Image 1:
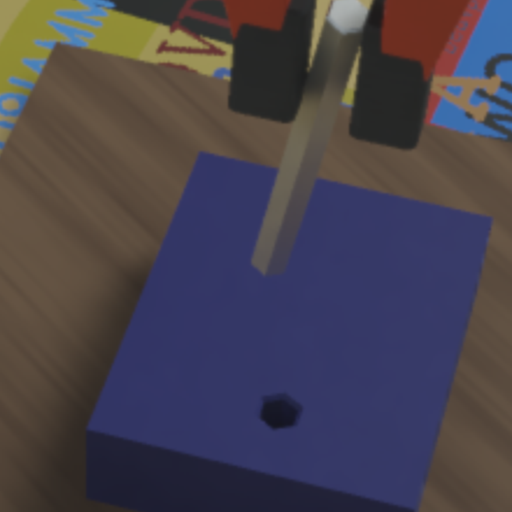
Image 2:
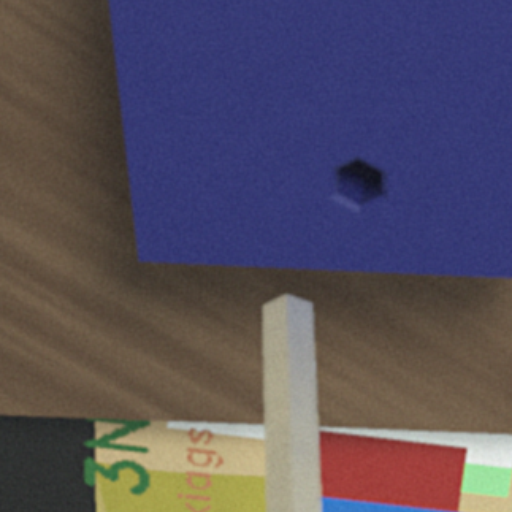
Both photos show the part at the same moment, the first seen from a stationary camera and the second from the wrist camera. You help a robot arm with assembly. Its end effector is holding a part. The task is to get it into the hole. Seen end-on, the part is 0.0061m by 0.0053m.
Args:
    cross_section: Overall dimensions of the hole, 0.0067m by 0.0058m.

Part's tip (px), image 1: (269, 261)
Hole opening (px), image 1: (278, 411)
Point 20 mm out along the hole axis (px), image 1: (288, 328)
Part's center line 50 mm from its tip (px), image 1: (333, 61)
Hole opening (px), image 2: (358, 185)
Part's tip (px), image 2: (288, 311)
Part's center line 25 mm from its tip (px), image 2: (293, 486)
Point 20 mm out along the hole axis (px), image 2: (340, 270)
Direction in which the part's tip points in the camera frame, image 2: [-0.16, -0.72, 0.68]
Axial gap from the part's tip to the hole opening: 32 mm
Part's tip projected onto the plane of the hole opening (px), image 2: (323, 170)
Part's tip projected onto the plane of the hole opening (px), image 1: (256, 396)

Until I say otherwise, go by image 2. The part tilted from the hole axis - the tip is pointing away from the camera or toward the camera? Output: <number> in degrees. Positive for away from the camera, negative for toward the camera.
-8

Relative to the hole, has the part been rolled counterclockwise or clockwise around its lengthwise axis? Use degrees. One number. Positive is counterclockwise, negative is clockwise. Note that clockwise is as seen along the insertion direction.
0

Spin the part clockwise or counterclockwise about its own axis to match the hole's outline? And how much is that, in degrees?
0°

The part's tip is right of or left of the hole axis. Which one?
Left

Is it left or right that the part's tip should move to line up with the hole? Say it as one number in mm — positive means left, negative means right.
-5

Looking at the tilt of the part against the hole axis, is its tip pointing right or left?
Left

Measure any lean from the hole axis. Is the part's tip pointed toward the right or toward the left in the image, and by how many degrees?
Toward the left, 11°

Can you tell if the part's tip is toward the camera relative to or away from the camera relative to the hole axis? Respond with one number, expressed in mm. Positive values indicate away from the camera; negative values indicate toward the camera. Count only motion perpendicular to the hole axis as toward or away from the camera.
-1

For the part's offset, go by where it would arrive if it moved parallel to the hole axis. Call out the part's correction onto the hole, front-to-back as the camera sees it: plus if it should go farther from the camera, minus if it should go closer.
+1 mm

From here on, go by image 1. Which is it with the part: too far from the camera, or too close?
Too far from the camera, 3 mm.
